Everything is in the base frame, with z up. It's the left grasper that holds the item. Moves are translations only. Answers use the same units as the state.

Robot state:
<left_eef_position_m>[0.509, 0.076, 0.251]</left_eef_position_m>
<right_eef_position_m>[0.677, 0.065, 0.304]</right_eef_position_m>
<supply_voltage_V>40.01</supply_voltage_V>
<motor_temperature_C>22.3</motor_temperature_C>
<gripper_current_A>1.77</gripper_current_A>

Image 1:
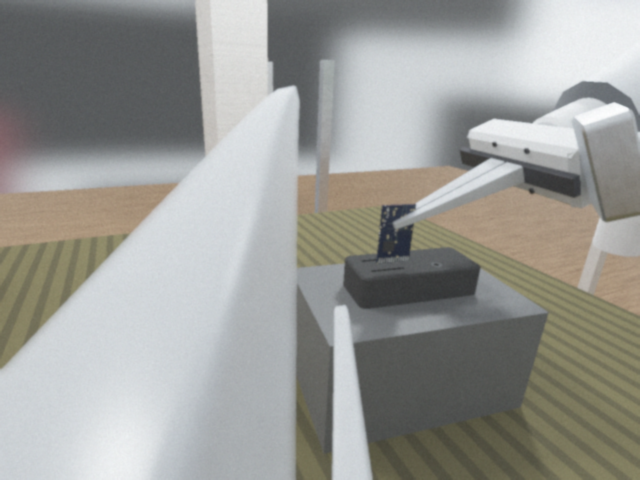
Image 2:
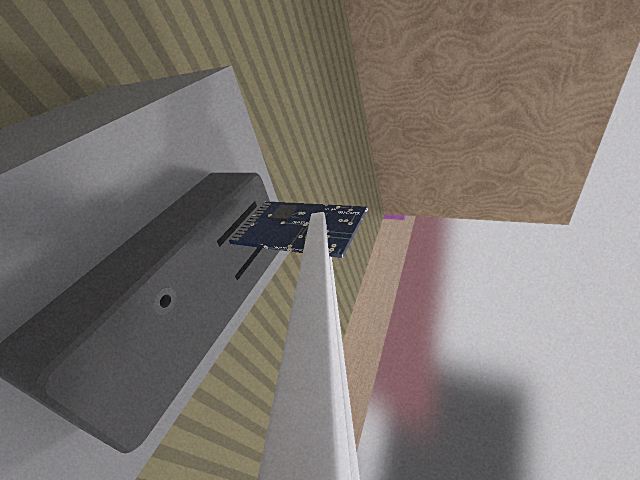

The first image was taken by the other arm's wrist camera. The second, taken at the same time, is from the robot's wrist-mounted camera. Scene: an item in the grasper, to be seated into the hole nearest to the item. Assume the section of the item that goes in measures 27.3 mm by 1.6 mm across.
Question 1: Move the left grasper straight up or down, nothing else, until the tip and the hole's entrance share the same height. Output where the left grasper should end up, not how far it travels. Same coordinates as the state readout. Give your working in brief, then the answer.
Now at [0.509, 0.076, 0.251]
Move by [0.000, 0.000, -0.008]
x: 0.509 + 0.000 = 0.509
y: 0.076 + 0.000 = 0.076
z: 0.251 - 0.008 = 0.243
Final answer: [0.509, 0.076, 0.243]
